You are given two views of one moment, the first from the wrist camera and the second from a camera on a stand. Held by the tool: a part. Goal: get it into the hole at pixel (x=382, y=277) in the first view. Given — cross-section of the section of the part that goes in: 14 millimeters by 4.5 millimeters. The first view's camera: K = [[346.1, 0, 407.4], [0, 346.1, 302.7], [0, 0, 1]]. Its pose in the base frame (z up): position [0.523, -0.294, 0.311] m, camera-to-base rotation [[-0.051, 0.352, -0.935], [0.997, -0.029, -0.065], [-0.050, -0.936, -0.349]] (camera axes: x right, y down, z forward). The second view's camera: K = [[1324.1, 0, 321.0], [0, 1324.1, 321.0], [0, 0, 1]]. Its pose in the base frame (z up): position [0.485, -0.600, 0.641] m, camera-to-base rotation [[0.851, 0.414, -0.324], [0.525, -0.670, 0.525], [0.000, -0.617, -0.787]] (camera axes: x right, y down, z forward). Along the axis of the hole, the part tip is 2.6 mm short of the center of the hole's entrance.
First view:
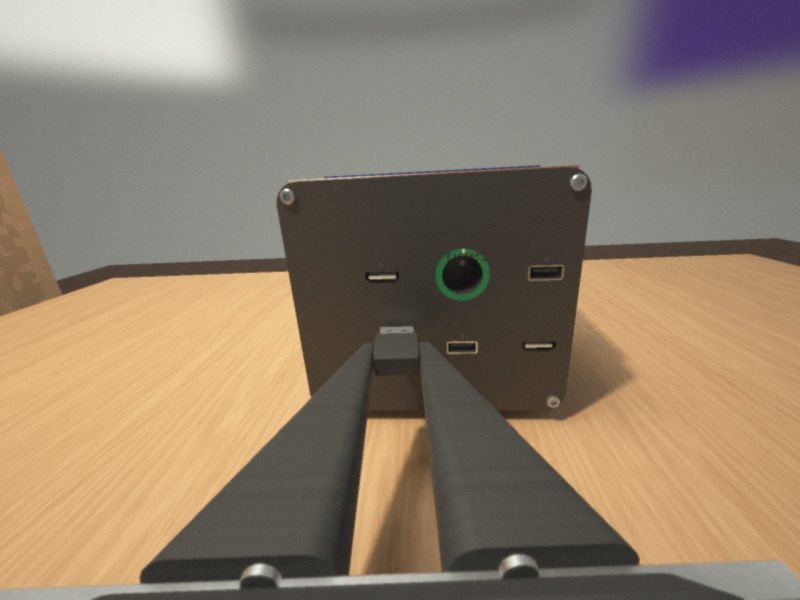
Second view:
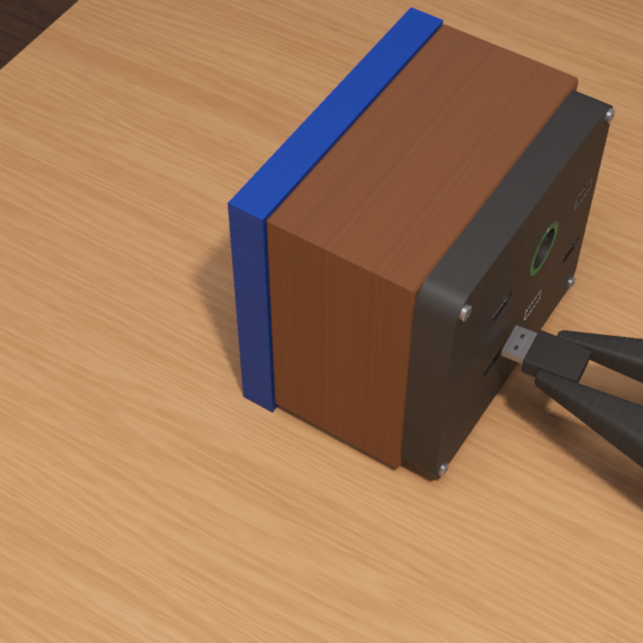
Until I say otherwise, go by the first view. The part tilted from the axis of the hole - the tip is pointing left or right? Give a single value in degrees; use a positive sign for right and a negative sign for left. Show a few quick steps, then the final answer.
Tip at (396, 331)
20 mm back along its center line: (396, 353)
If it were straight, that would be at (391, 353)
The difference has a component of 4.6 px right
At about 2.63 px/mm, that's 4.6 / 2.63 = 1.7 mm
Its tail end leans asin(1.7 / 20) = 5° that way, so its tip points left
Answer: -5
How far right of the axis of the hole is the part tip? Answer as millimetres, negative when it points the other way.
13.1
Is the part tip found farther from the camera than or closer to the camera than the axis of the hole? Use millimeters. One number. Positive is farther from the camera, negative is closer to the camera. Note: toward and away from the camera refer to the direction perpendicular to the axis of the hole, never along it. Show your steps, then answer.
The first view: tip at (396, 331), hole at (382, 277)
The second view: tip at (507, 341), hole at (501, 307)
Let g be the gap along the axis, d the offset away from the first view's camera, and s the offset to the right in the first view
s ≈ 13.1 mm
In the first view it looks 18.1 mm out along the axis: 0.31 g + 0.94 d - 0.14 s = 18.1
In the second view it looks 7.4 mm out along the axis: 0.98 g + 0.12 d + 0.19 s = 7.4
Solving: g = 2.5 mm, d = 20.4 mm
Answer: 20.4
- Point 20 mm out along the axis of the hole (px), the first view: (374, 293)
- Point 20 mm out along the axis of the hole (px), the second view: (552, 331)
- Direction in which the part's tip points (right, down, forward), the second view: [-0.89, -0.36, 0.28]
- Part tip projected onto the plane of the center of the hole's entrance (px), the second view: (501, 338)
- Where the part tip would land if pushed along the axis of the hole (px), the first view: (397, 328)
